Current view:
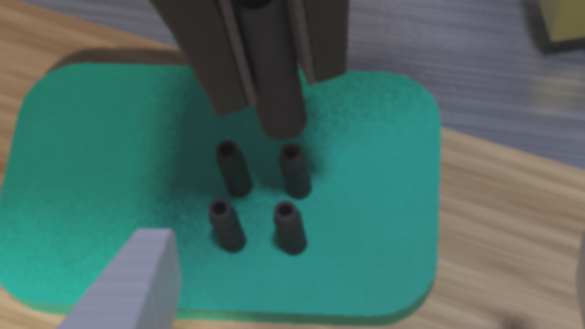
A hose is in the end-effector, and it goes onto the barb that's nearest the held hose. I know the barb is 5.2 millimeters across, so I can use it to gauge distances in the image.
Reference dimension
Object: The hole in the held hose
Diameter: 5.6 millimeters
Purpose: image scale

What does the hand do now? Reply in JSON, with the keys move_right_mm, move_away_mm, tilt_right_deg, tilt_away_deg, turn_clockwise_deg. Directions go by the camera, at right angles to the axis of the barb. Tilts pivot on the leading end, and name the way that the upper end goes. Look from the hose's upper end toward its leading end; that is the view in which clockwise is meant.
{"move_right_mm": 0.0, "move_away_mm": 0.0, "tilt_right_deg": 0, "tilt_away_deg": 0, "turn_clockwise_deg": 0}
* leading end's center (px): (283, 120)
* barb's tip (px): (290, 151)
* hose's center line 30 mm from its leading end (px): (259, 16)
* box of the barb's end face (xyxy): [279, 142, 301, 161]
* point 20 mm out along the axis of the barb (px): (277, 94)
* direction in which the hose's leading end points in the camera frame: [0.02, 0.39, 0.92]
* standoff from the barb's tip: 11.6 mm
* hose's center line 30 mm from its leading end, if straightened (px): (259, 16)
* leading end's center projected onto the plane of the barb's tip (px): (290, 151)
